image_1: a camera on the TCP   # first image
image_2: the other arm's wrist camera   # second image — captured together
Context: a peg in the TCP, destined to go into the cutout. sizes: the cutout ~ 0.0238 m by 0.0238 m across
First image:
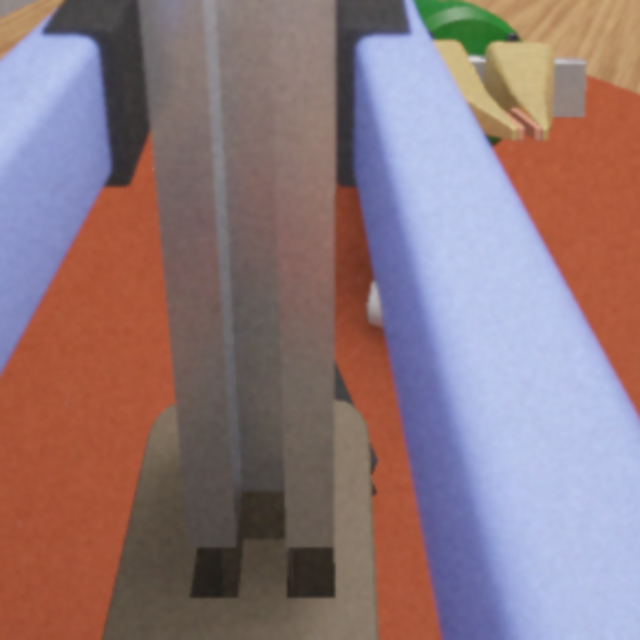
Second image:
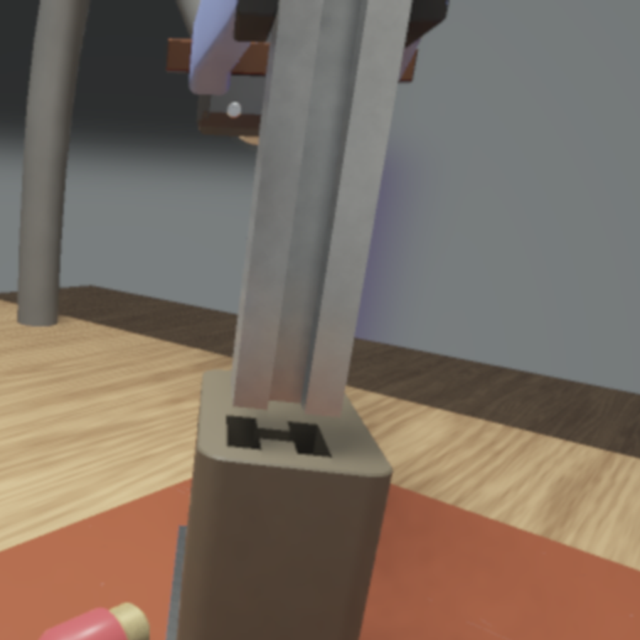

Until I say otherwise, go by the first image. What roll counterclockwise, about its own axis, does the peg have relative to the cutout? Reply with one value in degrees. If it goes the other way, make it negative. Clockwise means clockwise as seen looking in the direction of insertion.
0
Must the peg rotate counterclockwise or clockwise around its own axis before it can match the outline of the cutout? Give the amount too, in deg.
0 deg
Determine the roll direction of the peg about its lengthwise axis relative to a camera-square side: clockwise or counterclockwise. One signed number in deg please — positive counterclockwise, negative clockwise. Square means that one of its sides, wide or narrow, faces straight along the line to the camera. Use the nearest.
-7
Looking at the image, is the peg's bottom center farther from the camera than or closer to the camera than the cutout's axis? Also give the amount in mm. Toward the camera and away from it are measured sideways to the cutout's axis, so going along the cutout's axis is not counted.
1.3 mm farther
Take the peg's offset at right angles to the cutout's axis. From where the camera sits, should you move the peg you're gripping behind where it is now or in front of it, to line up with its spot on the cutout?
In front
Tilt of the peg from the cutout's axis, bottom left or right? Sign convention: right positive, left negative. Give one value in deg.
0
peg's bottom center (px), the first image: [267, 463]
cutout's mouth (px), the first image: [268, 510]
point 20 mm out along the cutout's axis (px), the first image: [265, 432]
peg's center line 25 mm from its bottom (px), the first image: [263, 359]
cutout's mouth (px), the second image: [275, 434]
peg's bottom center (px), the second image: [281, 396]
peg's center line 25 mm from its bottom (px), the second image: [296, 292]
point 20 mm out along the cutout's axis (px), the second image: [286, 355]
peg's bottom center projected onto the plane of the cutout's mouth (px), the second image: [275, 436]
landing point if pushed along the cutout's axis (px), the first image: [269, 502]
